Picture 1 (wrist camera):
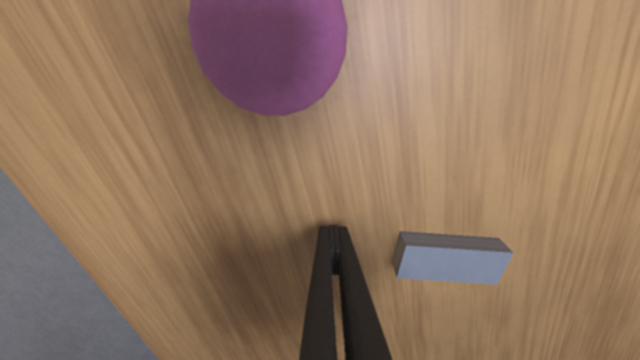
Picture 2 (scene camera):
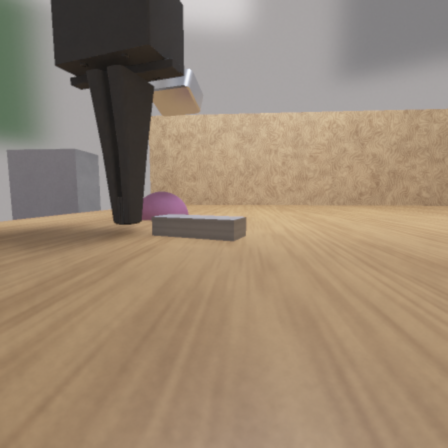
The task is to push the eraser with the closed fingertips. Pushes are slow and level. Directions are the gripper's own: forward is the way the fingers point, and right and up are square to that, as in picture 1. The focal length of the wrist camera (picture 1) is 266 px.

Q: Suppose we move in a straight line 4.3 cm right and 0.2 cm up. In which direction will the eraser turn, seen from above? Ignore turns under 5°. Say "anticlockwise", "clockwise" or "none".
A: clockwise
